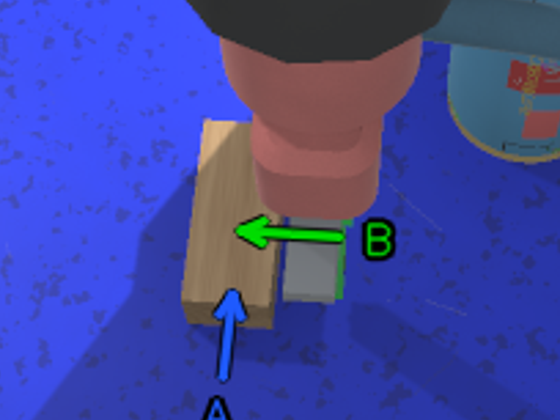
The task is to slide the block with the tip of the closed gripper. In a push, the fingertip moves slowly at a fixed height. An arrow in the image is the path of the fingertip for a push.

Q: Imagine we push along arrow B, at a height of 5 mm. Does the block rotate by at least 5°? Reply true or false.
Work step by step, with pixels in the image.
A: The push goes from [339, 236] to [241, 230].
In the image, it goes mostly left.
The center of mass is at [238, 223]. Projected to the push's height, it's at [239, 230].
The push's line passes through the center of mass.
Pushing left, through the center of mass, slides it with almost no turn.
Answer: false
